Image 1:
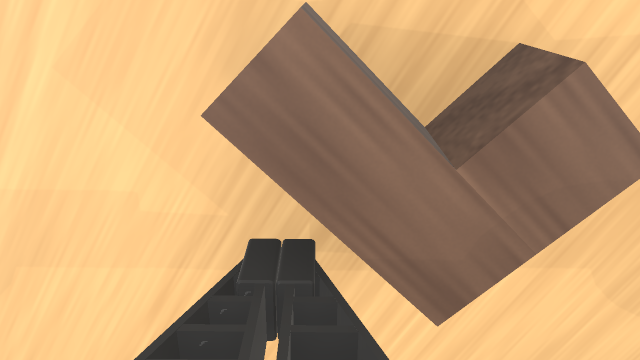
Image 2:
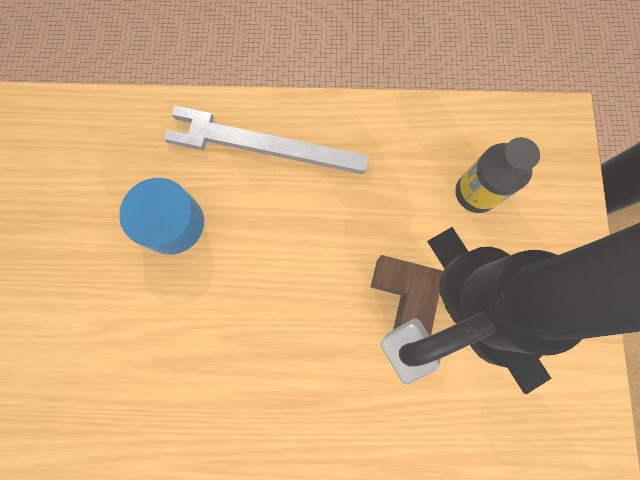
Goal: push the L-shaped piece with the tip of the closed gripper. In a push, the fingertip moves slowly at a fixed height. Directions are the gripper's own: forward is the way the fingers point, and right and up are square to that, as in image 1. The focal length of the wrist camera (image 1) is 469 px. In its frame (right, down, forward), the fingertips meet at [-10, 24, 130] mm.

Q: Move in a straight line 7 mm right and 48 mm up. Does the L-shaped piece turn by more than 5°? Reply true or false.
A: true

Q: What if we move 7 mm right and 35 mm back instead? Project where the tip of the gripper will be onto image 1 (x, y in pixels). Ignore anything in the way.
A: [304, 358]

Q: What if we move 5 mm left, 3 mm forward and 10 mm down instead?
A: [268, 288]
